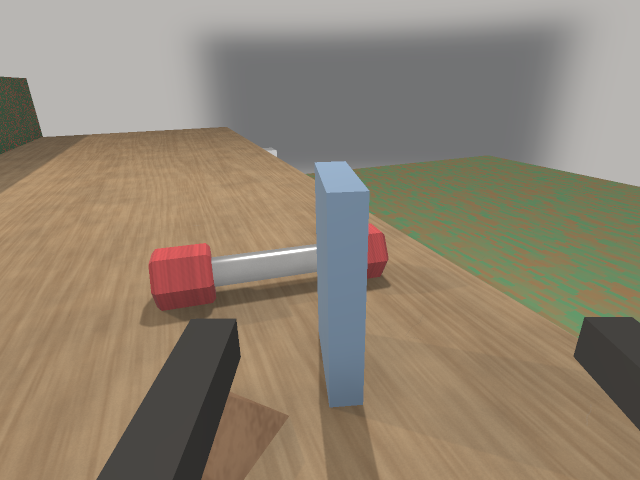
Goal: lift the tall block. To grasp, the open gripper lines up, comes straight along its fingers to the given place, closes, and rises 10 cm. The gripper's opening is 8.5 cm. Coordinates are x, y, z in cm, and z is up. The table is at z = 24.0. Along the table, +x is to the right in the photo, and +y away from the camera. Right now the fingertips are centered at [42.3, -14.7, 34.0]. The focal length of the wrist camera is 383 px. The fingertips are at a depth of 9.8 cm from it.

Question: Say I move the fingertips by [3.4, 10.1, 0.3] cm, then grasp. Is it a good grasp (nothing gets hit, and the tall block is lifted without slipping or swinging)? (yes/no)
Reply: no

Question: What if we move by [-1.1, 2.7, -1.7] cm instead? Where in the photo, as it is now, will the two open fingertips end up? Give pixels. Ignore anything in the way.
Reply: [226, 327] and [479, 327]

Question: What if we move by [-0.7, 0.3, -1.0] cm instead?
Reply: [221, 357] and [534, 357]

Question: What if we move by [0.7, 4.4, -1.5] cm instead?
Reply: [284, 297] and [511, 296]

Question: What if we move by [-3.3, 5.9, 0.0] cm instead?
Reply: [187, 246] and [399, 244]

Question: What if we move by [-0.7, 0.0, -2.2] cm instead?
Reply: [224, 400] and [531, 400]
